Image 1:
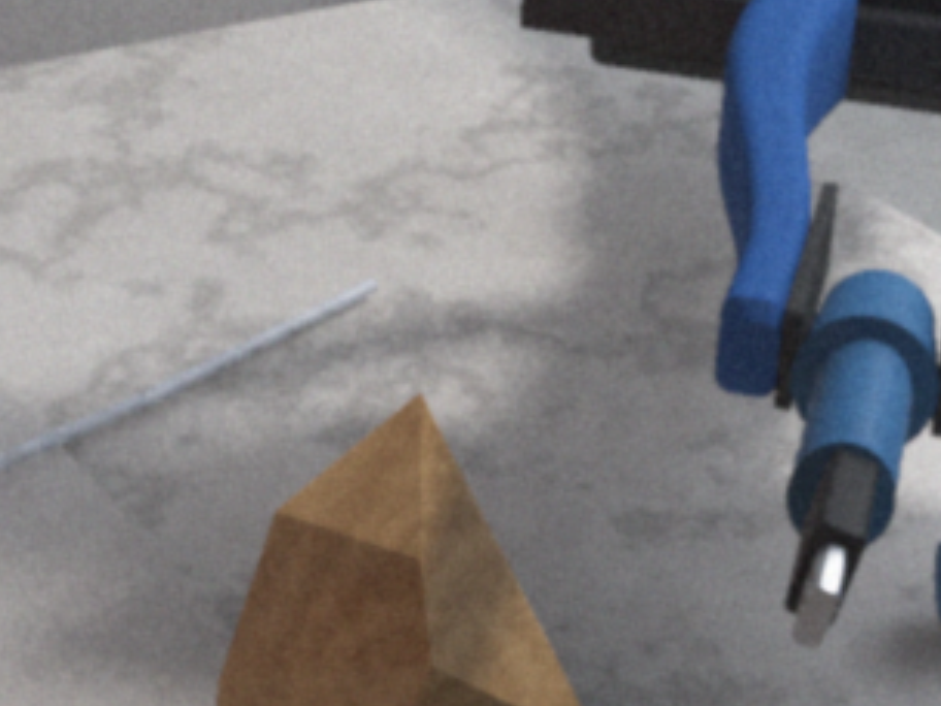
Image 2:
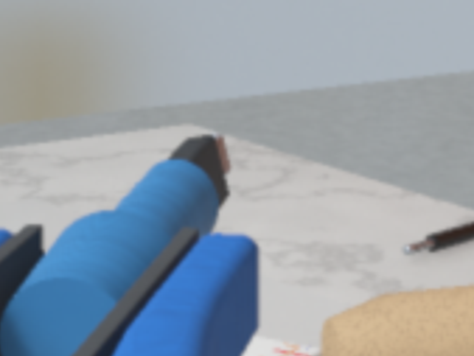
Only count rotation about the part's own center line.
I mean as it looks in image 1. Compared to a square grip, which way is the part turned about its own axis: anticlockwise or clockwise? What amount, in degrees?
Clockwise, 13°

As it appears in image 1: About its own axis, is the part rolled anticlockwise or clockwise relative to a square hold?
Clockwise
